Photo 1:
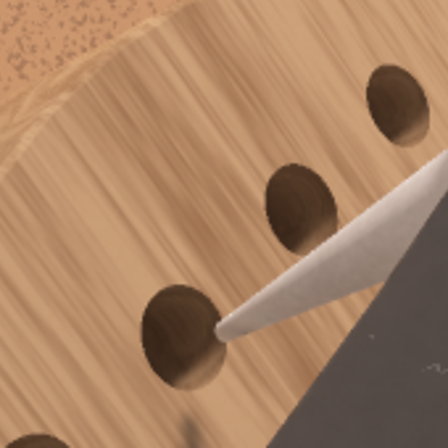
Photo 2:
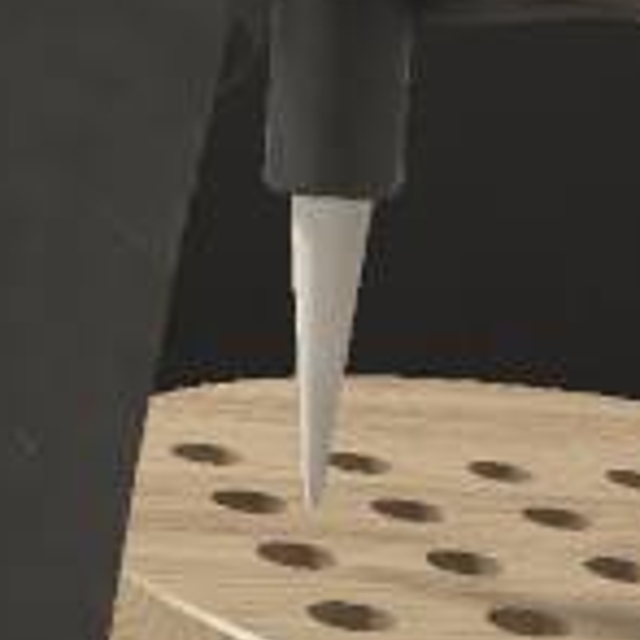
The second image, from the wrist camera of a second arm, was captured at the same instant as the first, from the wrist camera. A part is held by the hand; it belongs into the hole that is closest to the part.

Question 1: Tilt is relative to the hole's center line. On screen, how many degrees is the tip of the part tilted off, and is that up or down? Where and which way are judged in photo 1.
5.2°, down
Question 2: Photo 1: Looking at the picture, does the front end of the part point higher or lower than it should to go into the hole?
lower
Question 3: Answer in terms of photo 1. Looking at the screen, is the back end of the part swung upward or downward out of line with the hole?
upward
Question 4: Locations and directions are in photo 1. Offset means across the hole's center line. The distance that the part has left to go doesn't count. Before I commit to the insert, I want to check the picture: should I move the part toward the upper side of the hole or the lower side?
Move it toward the upper side in the picture.
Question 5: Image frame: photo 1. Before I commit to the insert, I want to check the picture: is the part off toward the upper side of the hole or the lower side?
It's off toward the lower side in the picture.
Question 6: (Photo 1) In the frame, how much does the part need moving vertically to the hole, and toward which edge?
0.9 mm, toward the top edge
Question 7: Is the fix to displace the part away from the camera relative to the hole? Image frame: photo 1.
Yes
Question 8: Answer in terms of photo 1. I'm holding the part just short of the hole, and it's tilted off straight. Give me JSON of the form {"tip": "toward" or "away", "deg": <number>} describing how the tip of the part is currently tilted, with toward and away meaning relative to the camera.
{"tip": "toward", "deg": 2.2}
